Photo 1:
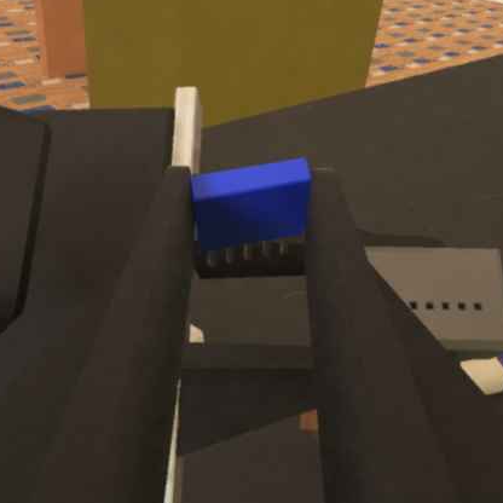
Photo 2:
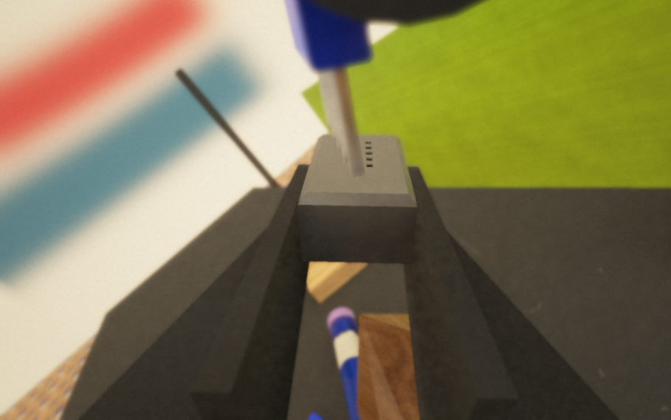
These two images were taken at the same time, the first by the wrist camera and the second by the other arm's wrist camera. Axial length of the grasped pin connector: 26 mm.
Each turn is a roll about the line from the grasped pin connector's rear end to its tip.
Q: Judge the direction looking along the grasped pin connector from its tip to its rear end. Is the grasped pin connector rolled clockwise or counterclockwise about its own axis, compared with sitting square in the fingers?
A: clockwise
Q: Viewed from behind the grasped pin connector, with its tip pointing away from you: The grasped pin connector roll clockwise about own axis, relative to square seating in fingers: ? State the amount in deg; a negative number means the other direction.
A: -13
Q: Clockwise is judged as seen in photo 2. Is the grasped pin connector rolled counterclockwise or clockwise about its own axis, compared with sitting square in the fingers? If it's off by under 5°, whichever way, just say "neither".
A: counterclockwise
